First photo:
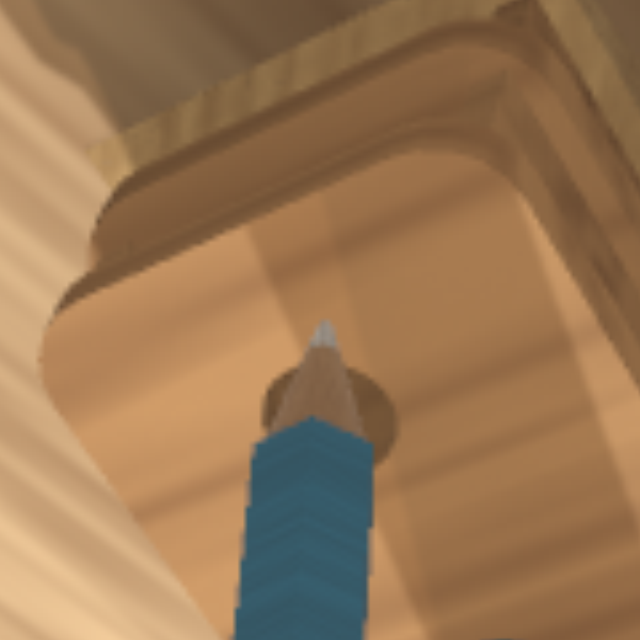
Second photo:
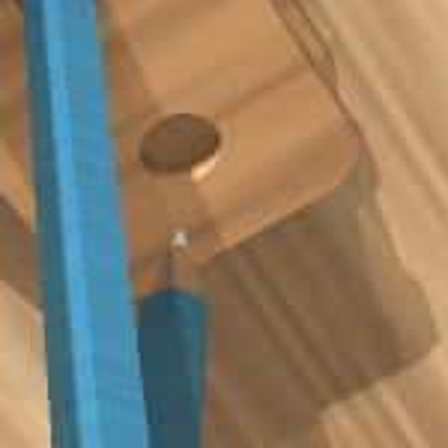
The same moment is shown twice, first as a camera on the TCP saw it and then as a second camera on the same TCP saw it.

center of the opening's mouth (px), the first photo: (328, 421)
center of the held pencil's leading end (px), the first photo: (325, 326)
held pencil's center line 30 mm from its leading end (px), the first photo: (302, 615)
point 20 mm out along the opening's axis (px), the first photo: (270, 594)
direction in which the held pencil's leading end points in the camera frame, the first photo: [0.12, -0.71, 0.70]
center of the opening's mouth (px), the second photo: (180, 148)
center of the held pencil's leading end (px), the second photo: (180, 233)
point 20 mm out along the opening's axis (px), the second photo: (199, 253)
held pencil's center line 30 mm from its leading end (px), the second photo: (167, 395)
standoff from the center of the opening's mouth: 3 mm
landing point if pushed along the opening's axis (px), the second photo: (178, 217)
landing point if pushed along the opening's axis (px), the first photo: (334, 300)

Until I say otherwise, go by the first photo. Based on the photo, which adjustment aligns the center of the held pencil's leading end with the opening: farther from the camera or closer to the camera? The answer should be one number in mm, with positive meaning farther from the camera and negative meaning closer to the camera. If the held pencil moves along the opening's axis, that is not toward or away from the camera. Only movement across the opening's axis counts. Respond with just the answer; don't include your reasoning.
10

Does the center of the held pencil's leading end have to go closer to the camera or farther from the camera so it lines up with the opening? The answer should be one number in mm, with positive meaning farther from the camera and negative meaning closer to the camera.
10

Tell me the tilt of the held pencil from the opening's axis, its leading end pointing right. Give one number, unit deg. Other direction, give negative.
-9

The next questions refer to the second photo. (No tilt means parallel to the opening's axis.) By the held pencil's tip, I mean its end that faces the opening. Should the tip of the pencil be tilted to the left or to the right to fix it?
The tip should be tilted to the left.

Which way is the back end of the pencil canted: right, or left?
It's canted left.
